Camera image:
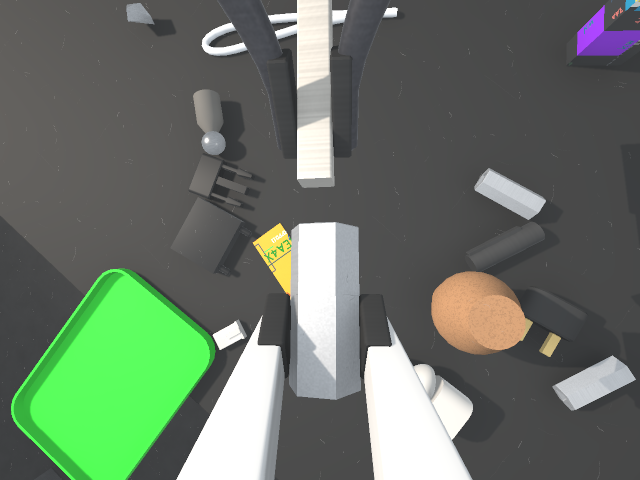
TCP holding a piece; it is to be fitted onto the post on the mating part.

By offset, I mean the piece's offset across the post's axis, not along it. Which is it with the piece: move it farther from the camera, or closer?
Move it closer to the camera, 9.6 mm.

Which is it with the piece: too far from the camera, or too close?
Too far from the camera, 9.6 mm.

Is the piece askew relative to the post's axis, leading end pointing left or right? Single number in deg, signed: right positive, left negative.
1

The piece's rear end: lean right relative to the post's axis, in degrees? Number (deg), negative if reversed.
-1

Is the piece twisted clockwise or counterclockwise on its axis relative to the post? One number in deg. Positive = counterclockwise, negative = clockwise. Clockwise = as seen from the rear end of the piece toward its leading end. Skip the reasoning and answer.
-24

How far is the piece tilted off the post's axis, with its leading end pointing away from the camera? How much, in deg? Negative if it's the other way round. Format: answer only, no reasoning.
3

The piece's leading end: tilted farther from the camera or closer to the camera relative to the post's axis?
farther

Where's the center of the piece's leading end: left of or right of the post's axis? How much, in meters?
right, 0.0022 m

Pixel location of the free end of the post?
[316, 182]

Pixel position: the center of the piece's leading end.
[324, 228]

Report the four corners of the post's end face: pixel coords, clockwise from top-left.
[296, 179], [331, 177], [334, 186], [302, 187]

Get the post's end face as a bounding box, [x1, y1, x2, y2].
[296, 177, 334, 187]

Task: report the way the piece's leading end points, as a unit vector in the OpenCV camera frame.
[0.00, -0.99, 0.15]

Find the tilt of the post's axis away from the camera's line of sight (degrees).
75 degrees

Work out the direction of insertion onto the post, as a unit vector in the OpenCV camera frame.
[-0.01, -0.99, 0.10]

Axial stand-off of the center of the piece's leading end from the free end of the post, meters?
0.0116 m

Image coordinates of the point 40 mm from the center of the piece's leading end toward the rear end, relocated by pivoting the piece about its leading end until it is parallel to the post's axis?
[325, 362]

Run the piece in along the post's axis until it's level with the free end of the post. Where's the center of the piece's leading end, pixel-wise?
[323, 191]
